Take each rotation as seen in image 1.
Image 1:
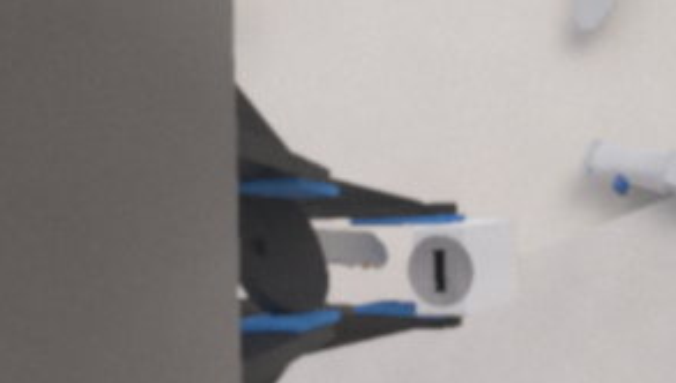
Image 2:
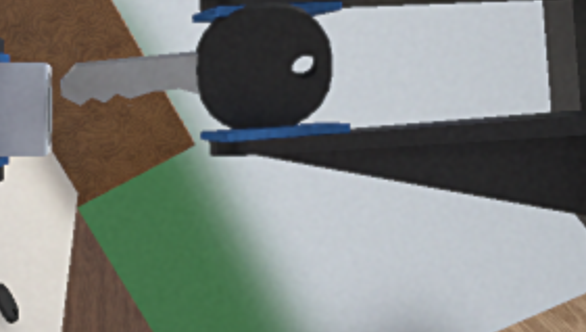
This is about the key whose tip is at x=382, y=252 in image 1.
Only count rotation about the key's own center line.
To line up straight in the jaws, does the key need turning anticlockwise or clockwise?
Clockwise
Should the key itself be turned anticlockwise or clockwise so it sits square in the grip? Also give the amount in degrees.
Clockwise, 22.5°
